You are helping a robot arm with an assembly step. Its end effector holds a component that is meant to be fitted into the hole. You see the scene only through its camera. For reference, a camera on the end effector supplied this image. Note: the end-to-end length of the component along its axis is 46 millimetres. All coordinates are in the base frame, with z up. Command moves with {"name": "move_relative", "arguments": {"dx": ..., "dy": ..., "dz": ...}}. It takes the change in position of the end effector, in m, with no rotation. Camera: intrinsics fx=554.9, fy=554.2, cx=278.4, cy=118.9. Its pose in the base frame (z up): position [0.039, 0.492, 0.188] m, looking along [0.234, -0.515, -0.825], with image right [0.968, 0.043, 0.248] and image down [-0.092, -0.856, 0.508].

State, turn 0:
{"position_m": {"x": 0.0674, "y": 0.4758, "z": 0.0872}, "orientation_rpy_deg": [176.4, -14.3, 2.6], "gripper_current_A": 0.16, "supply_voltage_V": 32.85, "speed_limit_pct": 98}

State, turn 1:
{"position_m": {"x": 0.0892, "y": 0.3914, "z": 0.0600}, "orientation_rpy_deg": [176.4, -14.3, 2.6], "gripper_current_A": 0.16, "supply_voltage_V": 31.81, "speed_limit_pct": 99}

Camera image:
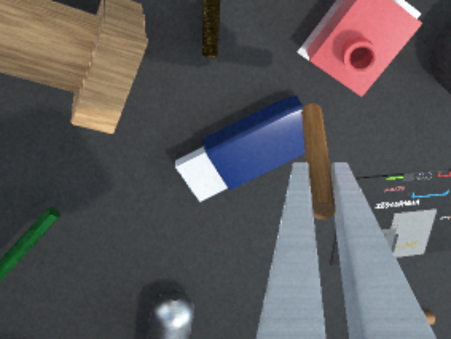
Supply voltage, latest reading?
31.81 V

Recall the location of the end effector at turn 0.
{"x": 0.0674, "y": 0.4758, "z": 0.0872}

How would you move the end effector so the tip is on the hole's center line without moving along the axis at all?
{"name": "move_relative", "arguments": {"dx": 0.0179, "dy": 0.0166, "dz": 0.0012}}
